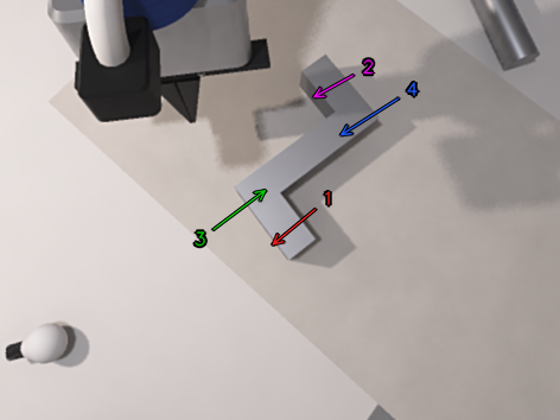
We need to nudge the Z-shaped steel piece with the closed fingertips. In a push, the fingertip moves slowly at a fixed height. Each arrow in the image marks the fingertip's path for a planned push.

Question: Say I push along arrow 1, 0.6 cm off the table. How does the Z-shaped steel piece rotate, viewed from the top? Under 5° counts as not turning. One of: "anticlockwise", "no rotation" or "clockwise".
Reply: clockwise
